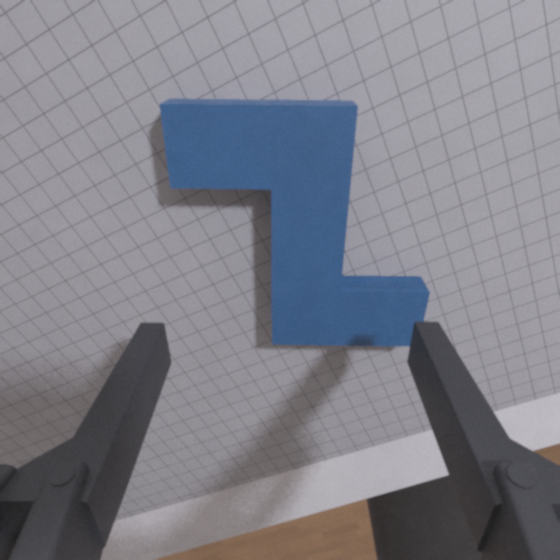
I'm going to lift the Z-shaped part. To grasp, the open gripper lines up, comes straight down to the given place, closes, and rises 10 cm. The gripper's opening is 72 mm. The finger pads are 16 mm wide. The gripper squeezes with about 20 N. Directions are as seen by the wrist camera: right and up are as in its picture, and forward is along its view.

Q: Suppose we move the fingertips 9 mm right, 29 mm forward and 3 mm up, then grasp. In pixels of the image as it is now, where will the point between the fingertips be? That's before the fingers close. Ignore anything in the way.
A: (311, 322)

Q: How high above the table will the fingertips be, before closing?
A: 6 mm

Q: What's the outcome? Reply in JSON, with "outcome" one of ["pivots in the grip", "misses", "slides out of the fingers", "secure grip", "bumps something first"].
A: {"outcome": "bumps something first"}
